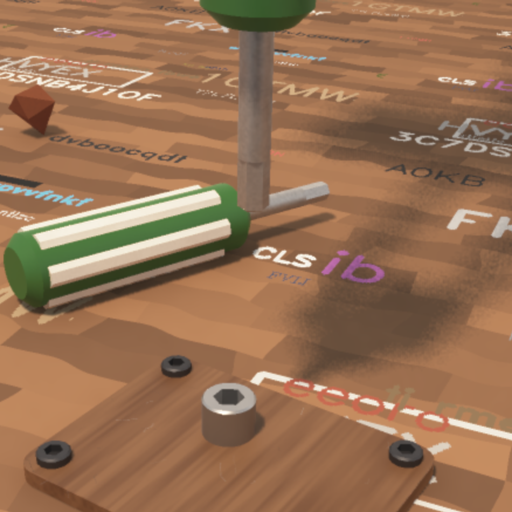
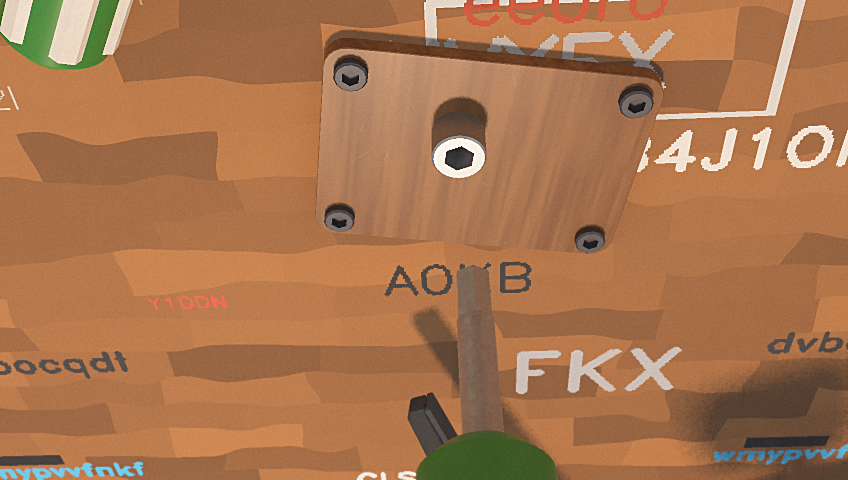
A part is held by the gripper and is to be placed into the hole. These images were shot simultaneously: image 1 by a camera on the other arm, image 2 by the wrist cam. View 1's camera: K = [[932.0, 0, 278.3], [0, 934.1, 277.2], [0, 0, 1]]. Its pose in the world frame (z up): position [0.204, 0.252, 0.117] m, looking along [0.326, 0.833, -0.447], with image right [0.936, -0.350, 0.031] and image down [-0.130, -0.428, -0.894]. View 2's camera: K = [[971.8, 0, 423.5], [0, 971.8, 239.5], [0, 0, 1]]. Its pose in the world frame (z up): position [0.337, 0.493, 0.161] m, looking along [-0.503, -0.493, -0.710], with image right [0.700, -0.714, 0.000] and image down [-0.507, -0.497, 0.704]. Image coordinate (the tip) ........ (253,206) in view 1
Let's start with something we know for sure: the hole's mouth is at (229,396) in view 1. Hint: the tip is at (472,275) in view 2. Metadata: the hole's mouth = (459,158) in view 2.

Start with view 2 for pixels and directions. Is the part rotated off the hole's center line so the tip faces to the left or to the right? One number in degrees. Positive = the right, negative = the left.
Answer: -1
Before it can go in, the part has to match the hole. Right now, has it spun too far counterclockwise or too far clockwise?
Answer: counterclockwise
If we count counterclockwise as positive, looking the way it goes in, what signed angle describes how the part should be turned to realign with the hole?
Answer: -7°
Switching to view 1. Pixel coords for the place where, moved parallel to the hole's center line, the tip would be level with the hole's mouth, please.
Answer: (249,380)
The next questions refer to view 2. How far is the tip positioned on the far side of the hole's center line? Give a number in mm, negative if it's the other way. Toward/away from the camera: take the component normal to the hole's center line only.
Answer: -7.1
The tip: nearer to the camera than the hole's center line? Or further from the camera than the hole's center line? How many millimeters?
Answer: nearer, 7.1 mm
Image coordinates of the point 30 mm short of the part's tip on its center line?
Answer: (482,430)
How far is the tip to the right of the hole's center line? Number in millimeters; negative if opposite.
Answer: +1.4
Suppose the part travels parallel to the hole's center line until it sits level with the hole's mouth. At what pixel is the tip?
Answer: (465,130)
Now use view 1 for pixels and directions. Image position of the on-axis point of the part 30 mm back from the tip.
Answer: (256,47)
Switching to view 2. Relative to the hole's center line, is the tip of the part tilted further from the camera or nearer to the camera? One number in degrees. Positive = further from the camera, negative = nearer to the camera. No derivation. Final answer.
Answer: -2
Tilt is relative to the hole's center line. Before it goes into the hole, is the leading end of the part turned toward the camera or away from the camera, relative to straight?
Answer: toward
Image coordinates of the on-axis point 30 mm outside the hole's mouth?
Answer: (463,267)
